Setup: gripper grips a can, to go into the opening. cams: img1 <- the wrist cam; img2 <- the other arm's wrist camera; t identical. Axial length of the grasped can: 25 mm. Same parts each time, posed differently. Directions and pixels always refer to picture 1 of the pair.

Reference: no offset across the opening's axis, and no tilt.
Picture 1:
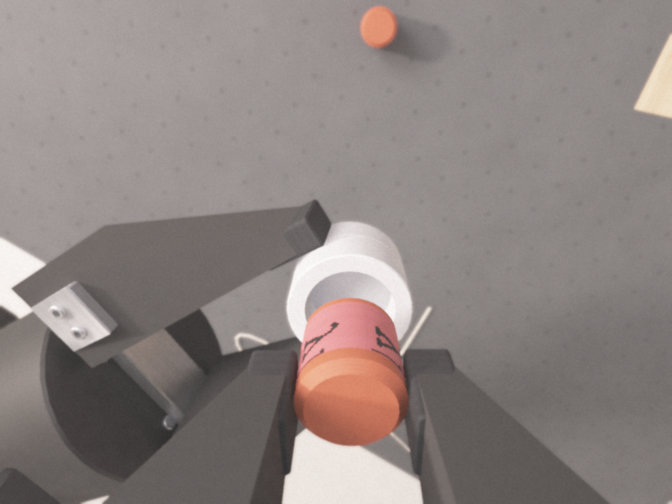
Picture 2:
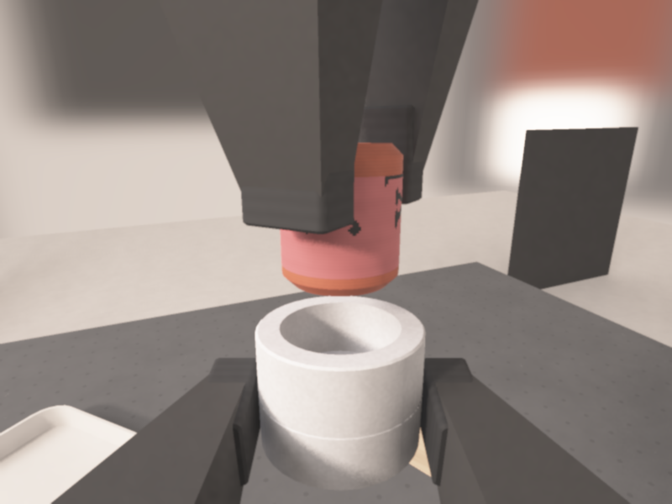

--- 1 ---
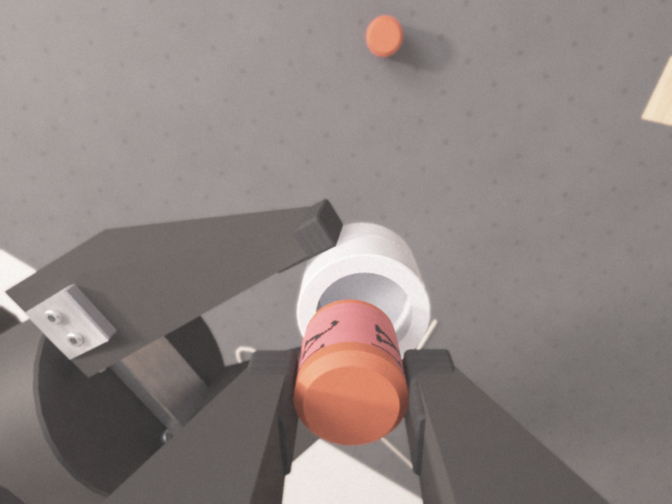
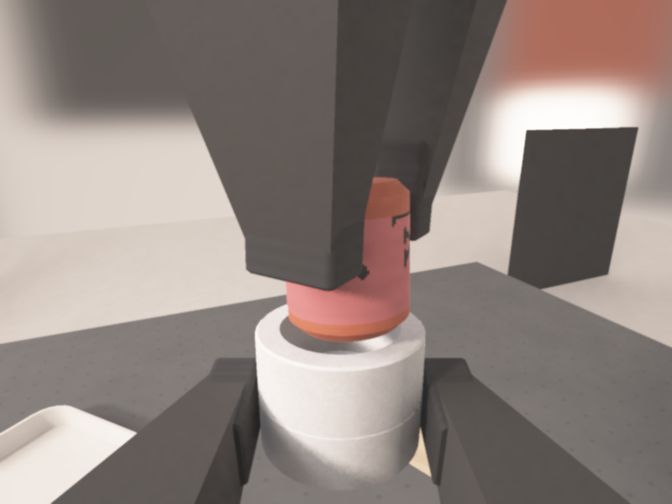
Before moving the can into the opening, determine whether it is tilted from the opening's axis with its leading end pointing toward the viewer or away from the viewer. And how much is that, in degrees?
away, 3°

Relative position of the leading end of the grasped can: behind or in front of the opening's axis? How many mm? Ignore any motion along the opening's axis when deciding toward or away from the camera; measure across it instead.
behind, 3.7 mm

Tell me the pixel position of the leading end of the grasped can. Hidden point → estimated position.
(350, 336)

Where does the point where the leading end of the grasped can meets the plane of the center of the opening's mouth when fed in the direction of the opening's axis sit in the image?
(350, 329)

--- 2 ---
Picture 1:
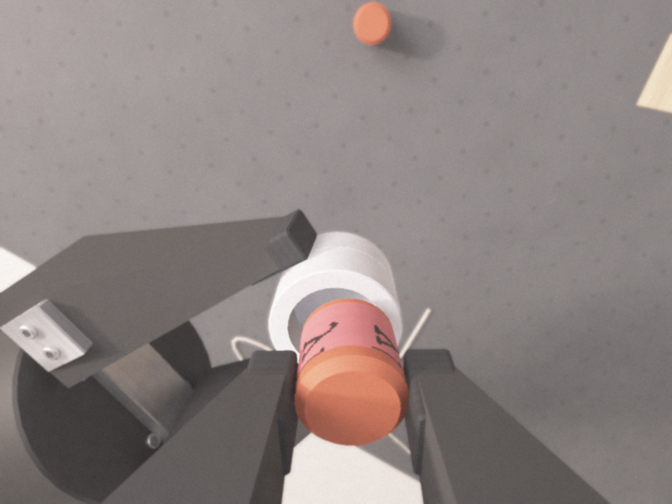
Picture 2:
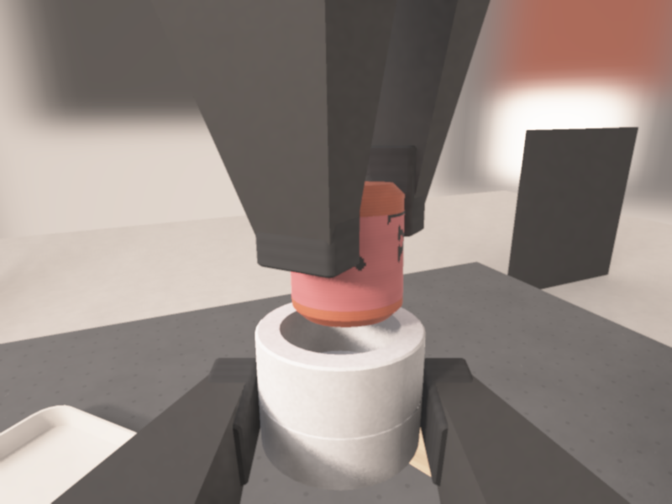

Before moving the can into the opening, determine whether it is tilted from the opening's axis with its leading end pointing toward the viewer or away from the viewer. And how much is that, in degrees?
away, 2°

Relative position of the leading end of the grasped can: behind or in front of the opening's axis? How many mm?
in front, 0.1 mm

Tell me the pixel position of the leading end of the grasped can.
(347, 334)

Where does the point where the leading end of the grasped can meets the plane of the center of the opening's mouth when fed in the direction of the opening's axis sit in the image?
(347, 329)
